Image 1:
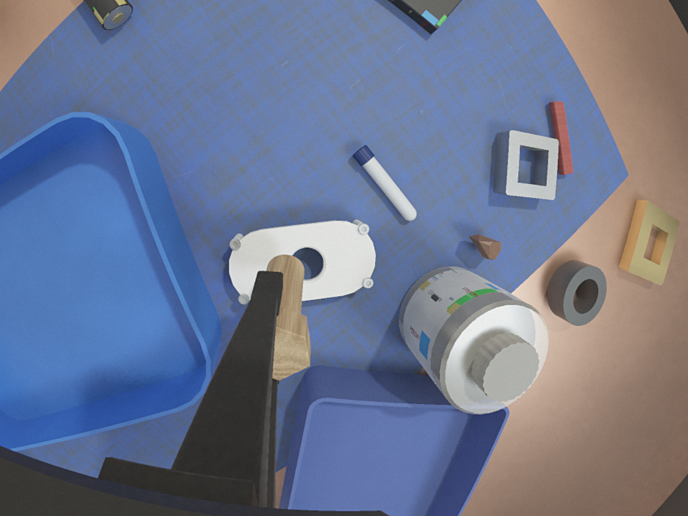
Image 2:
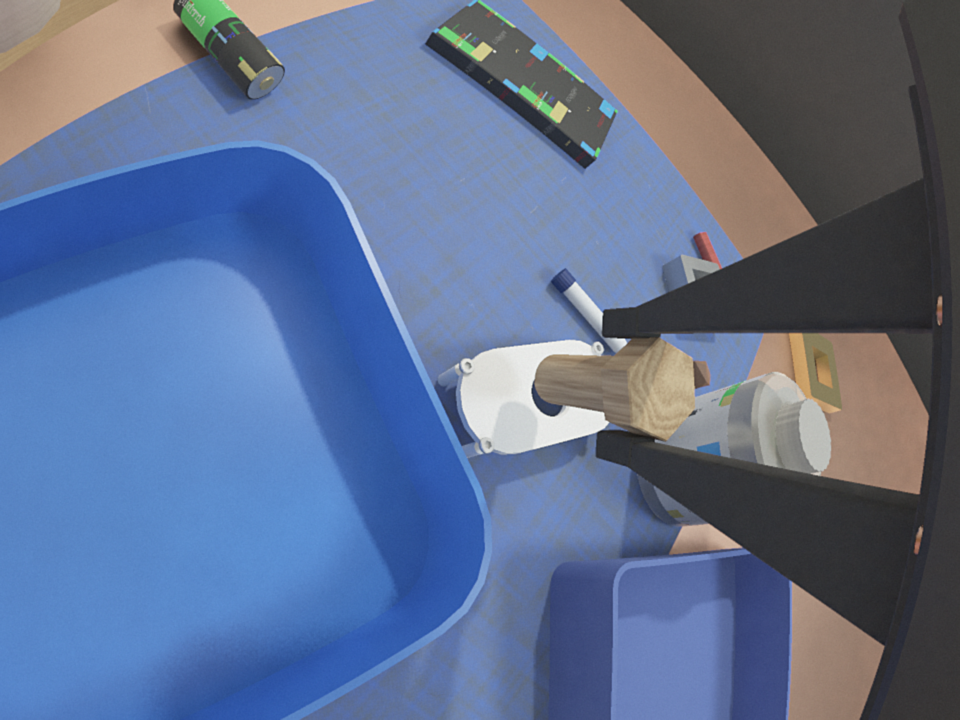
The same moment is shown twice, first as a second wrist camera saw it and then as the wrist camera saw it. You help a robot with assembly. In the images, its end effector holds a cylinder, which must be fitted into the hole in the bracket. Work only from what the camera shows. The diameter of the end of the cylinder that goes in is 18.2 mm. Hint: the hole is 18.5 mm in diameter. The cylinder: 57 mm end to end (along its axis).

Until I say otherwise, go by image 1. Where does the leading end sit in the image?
(285, 270)

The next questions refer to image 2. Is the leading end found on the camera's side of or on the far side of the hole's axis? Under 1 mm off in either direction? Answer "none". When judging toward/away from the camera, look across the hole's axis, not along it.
camera's side

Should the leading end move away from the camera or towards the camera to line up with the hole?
away

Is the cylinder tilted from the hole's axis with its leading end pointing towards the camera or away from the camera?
away

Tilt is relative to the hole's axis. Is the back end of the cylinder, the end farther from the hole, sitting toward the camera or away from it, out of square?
Toward the camera

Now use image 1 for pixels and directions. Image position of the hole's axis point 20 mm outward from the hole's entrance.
(309, 274)

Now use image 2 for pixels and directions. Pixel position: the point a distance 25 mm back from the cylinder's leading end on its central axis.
(596, 383)

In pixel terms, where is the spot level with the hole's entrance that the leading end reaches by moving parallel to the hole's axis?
(527, 391)

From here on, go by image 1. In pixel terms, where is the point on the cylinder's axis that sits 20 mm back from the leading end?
(281, 295)

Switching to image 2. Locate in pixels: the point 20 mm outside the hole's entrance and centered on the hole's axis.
(582, 381)

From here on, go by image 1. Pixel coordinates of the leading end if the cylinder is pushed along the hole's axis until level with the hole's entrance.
(285, 262)

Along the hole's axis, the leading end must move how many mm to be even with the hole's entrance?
18.5 mm

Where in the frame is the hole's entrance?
(307, 264)

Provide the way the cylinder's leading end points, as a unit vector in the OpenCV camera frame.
[-0.03, -0.51, 0.86]

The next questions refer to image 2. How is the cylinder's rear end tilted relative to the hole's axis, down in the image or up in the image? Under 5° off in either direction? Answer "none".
down

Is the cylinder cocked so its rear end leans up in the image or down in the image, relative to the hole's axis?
down

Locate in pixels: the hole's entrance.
(551, 393)

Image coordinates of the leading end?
(555, 378)
